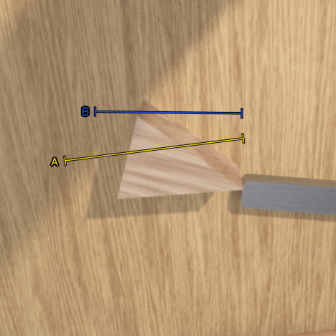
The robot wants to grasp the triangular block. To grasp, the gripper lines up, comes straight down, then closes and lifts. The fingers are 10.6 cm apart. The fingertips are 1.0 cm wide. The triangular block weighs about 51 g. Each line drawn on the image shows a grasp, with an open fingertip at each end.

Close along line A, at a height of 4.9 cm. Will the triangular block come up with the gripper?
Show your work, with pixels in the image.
Open fingertips: (65, 160) and (243, 138)
Way in: clear.
Between the pads: nothing. They close 1.0 cm short of it.
Answer: No.
